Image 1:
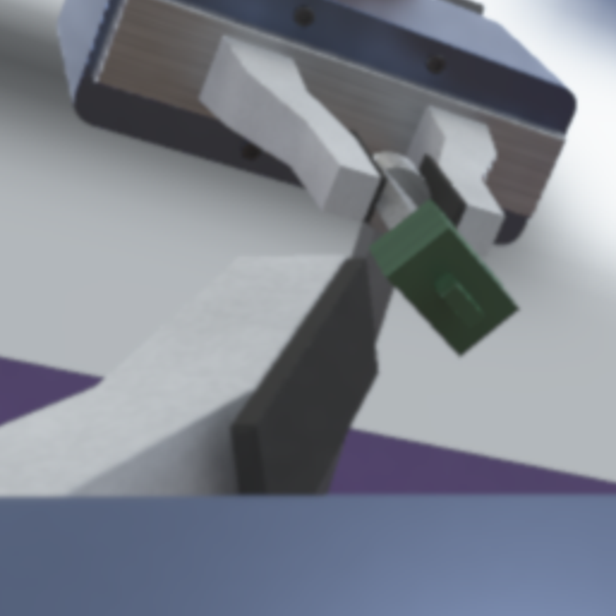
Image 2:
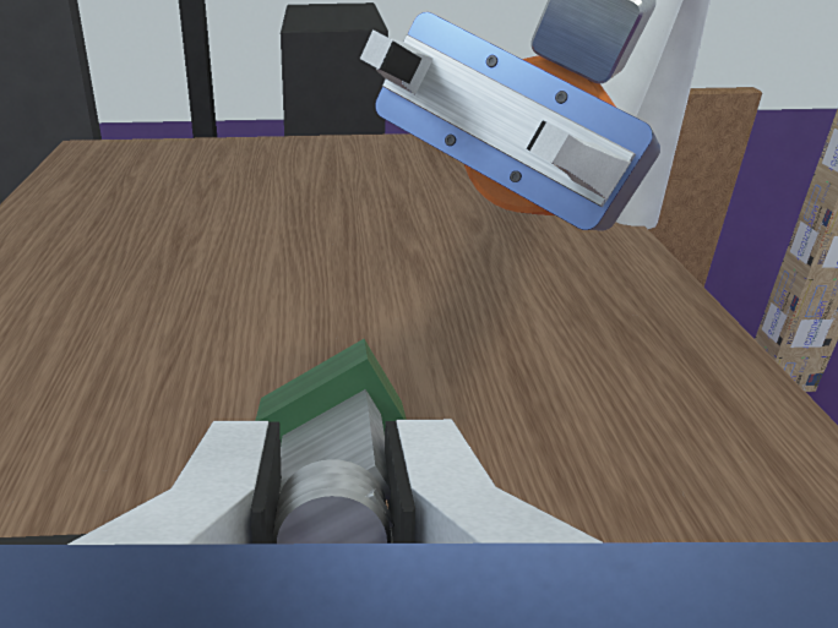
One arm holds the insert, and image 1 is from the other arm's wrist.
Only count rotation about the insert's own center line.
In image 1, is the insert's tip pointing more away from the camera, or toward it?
toward
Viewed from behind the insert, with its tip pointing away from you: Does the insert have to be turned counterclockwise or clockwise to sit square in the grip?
clockwise
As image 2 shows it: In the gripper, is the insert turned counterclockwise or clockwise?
counterclockwise
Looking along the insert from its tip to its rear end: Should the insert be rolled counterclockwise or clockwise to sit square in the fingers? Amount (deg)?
30° counterclockwise
